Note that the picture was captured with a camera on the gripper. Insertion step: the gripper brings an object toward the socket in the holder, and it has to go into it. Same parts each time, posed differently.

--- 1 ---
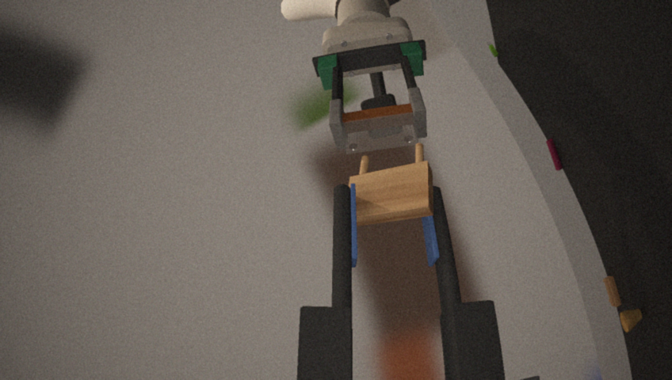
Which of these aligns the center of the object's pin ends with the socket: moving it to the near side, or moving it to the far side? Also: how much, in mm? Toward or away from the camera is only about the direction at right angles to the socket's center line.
0 mm

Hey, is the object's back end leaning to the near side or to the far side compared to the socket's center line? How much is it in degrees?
Far side, 1°

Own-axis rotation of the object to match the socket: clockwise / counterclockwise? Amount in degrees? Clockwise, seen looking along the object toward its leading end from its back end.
Clockwise, 16°

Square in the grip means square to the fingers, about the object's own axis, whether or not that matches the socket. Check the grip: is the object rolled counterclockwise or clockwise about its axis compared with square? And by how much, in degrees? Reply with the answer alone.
Counterclockwise, 30°

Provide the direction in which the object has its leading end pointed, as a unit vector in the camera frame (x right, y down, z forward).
[0.15, -0.82, 0.55]

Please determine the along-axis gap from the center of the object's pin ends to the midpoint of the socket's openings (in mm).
7 mm

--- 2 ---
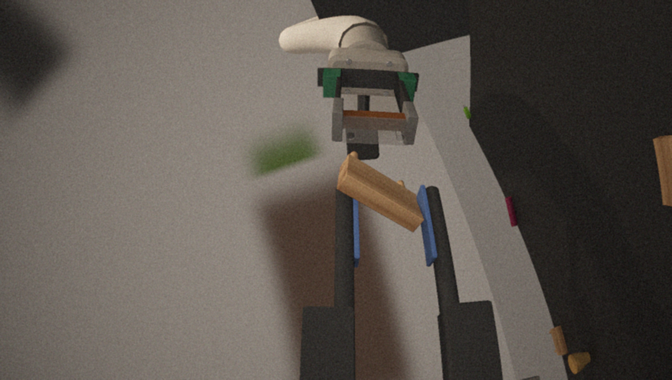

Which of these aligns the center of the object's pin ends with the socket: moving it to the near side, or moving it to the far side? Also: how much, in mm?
Near side, 4 mm

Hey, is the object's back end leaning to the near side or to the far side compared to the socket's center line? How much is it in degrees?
Near side, 15°

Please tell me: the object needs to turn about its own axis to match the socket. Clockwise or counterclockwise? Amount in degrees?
Counterclockwise, 29°

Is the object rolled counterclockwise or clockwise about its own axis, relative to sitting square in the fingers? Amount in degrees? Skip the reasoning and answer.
Clockwise, 30°

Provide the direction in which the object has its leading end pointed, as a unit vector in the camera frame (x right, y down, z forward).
[0.06, -0.46, 0.89]

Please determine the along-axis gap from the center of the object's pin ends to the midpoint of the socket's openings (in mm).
26 mm

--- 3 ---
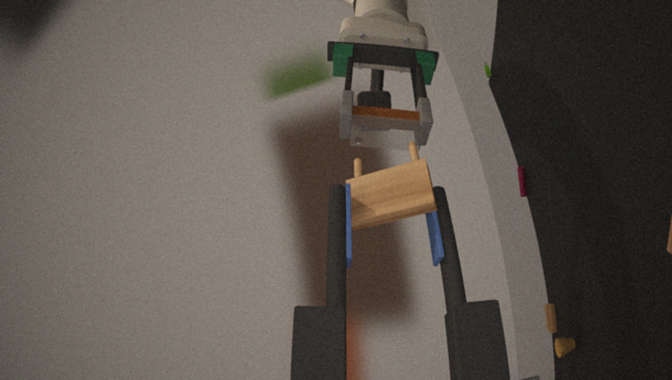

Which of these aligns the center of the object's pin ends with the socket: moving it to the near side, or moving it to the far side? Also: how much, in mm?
Far side, 7 mm

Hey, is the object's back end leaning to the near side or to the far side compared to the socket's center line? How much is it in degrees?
Near side, 3°

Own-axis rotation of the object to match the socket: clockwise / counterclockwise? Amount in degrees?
Clockwise, 26°

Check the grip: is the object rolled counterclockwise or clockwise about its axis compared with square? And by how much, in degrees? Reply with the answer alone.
Counterclockwise, 26°

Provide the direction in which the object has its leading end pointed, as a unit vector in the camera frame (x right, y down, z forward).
[0.00, -0.80, 0.60]

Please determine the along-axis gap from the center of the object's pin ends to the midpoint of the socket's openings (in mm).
13 mm

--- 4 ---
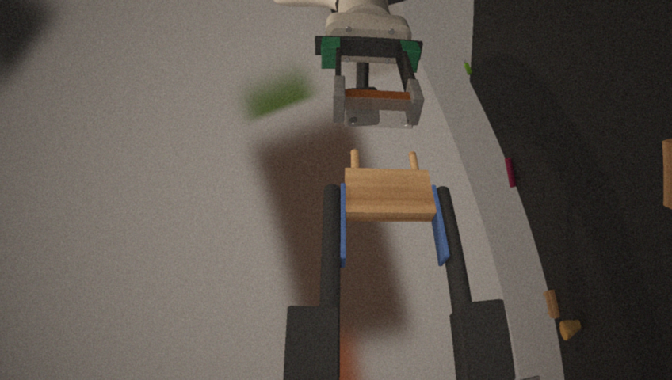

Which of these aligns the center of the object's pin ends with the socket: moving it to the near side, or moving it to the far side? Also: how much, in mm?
0 mm

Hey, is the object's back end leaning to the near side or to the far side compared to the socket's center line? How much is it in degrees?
0°

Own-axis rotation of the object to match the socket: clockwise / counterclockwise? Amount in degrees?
0°

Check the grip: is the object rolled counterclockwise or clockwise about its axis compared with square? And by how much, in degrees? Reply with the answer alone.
0°

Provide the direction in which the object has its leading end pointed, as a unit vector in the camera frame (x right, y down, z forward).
[0.00, -0.80, 0.60]

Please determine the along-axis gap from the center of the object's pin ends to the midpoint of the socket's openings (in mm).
25 mm

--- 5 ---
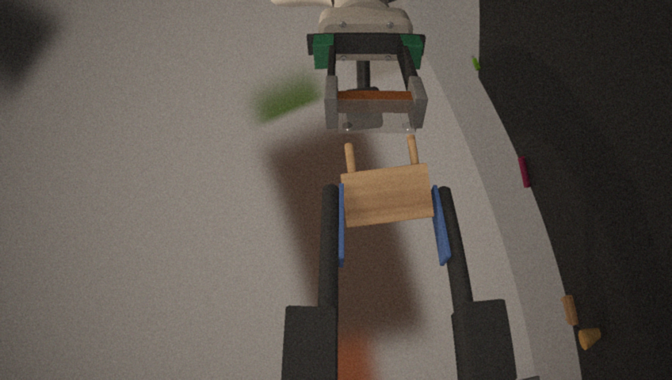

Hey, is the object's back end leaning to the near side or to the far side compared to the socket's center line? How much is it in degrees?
Far side, 33°

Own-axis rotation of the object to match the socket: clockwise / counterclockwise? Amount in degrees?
Clockwise, 10°

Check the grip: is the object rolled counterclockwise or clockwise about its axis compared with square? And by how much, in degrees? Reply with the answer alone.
Counterclockwise, 10°

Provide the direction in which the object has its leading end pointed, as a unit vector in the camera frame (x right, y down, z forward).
[-0.12, -0.99, 0.08]

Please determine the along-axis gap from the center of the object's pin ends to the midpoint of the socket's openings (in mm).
10 mm

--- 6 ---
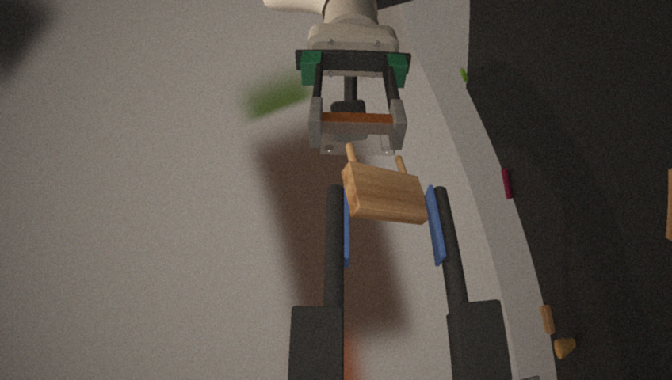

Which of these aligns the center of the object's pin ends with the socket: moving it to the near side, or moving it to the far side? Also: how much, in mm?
Far side, 1 mm

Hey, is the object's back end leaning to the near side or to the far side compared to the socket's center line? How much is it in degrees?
Far side, 3°

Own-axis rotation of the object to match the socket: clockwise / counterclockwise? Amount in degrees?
Counterclockwise, 25°

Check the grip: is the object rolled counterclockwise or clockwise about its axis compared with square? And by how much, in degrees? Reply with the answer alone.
Clockwise, 26°

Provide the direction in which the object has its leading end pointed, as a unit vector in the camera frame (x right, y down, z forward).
[-0.16, -0.81, 0.56]

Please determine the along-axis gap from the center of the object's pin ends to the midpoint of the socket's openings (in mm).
4 mm

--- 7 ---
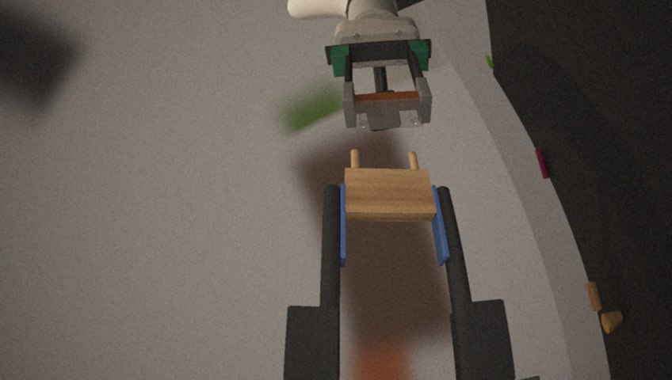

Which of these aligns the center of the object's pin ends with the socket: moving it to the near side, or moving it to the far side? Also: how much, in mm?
Far side, 2 mm

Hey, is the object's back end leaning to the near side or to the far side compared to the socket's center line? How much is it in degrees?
Far side, 2°

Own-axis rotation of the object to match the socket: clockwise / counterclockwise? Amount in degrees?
Counterclockwise, 9°

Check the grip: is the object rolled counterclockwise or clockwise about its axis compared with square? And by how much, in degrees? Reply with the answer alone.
0°

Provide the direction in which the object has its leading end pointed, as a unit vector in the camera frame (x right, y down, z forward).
[0.00, -0.80, 0.60]

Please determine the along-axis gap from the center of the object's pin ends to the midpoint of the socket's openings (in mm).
26 mm

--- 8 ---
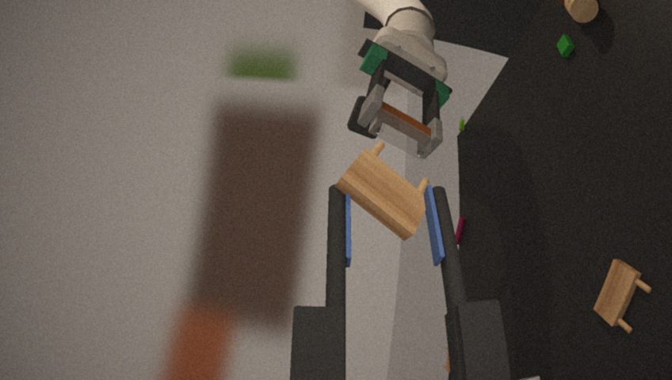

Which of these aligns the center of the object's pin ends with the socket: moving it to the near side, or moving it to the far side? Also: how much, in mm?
Far side, 12 mm

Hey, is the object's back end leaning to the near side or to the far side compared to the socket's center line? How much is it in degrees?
Near side, 9°

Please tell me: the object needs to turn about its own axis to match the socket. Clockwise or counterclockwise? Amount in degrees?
Clockwise, 1°

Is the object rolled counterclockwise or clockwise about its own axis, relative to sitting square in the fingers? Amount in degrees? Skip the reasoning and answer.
Clockwise, 26°

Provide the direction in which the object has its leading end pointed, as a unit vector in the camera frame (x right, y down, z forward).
[0.47, -0.60, 0.65]

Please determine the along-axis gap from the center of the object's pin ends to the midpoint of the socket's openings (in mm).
29 mm
